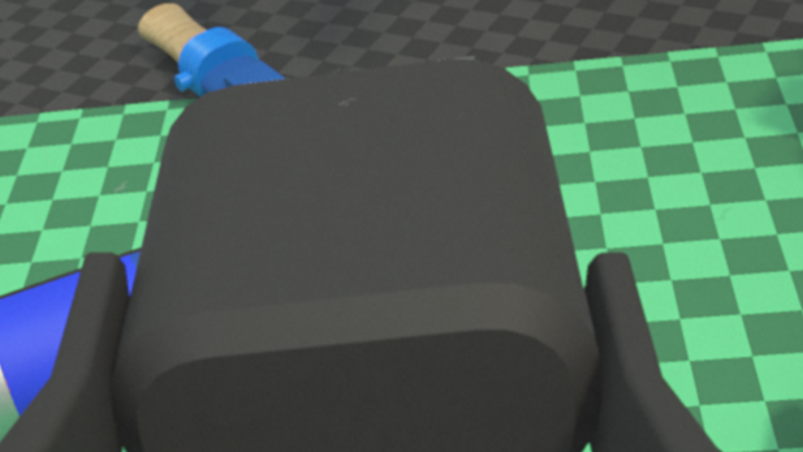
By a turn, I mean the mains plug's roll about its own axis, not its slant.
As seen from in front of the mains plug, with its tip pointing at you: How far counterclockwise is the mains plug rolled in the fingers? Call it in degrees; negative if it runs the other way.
-7.7

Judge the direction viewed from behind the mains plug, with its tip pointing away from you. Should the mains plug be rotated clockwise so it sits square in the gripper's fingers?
yes

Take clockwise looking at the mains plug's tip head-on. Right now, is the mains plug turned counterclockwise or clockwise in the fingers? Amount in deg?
7.7 degrees clockwise

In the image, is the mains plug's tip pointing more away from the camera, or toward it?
away

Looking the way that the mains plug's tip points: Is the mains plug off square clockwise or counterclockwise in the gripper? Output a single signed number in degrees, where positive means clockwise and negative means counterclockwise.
-7.7
